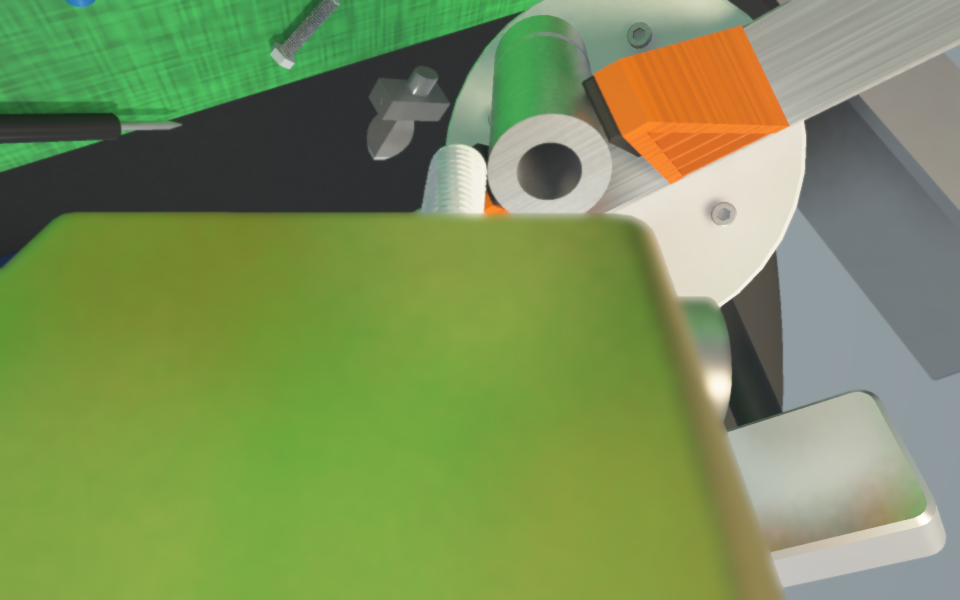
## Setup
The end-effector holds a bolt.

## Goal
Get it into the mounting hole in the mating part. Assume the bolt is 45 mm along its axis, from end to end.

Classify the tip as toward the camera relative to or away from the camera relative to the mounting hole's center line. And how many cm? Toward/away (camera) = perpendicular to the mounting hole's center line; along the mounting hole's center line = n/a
0.06 cm toward
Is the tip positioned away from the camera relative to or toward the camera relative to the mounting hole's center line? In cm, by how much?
0.06 cm toward
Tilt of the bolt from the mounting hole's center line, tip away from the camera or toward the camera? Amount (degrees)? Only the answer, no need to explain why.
0°
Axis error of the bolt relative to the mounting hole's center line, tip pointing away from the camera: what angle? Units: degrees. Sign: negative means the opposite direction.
0
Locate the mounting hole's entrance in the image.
(549, 172)
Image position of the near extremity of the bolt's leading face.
(457, 142)
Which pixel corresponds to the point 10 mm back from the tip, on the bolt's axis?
(453, 207)
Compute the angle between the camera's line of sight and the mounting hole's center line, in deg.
30
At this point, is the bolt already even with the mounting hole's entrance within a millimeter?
yes
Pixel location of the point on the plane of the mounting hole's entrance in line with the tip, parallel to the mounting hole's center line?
(458, 167)
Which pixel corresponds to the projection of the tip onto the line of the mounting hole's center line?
(549, 173)
